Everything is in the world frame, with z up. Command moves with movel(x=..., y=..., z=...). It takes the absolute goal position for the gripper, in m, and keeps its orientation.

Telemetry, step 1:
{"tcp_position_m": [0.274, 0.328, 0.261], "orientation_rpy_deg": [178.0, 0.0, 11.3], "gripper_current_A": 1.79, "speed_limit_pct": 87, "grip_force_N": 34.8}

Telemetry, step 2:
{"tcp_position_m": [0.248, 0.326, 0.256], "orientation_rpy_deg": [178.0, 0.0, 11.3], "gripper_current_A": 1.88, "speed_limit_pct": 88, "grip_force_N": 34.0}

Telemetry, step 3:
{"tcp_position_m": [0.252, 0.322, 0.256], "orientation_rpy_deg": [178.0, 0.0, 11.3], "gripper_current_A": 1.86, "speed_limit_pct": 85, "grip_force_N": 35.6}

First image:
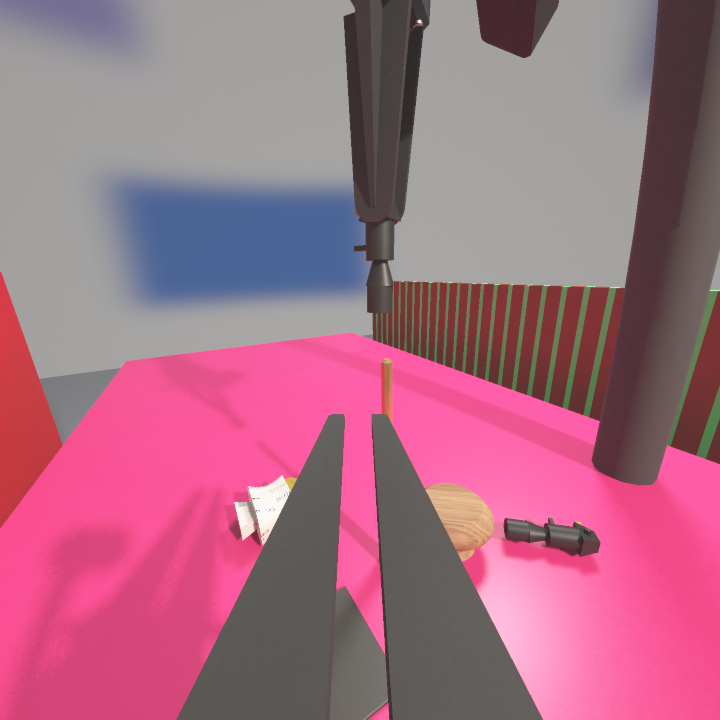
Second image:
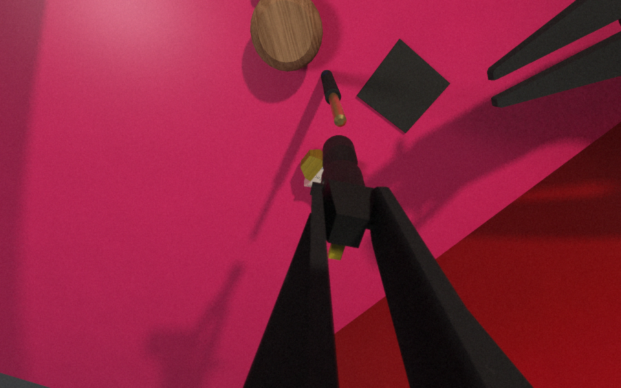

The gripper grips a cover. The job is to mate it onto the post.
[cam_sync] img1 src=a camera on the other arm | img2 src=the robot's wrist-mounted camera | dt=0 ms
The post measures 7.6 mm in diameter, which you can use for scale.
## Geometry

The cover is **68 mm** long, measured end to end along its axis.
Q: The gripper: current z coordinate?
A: 0.256 m

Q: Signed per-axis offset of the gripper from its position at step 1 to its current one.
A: [-0.022, -0.006, -0.005]
